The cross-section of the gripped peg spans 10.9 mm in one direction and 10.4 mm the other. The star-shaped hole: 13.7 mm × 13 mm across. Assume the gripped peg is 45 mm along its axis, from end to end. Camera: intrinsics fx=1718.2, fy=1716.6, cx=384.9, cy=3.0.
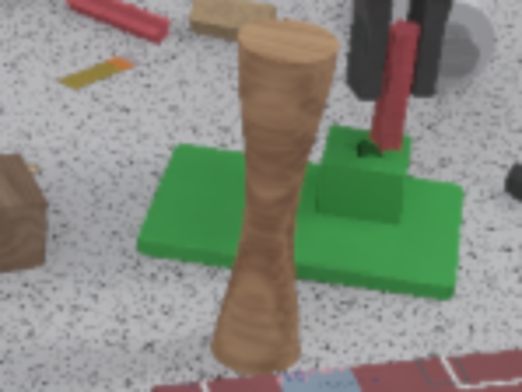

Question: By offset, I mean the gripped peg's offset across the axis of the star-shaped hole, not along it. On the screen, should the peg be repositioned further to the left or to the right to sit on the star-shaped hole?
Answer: It should be repositioned further to the left.
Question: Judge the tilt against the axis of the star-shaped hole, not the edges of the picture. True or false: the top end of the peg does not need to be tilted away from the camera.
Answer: False
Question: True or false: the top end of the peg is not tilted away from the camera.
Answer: True
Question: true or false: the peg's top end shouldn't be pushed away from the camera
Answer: false
